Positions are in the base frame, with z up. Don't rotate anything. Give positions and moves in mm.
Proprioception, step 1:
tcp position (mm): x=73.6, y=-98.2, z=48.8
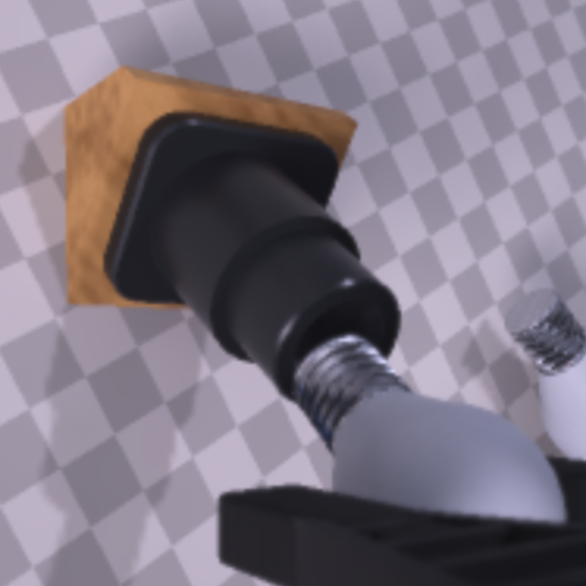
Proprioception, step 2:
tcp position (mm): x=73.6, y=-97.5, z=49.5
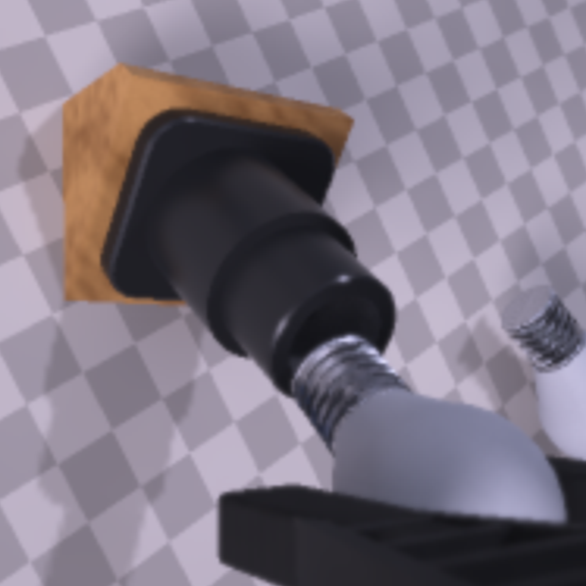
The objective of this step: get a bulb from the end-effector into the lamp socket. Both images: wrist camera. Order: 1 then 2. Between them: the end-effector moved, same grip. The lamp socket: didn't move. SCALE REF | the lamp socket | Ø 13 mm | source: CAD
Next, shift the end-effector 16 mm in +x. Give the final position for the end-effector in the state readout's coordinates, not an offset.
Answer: x=89.6, y=-97.5, z=49.5
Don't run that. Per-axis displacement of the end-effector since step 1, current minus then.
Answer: x=0.0, y=0.7, z=0.7
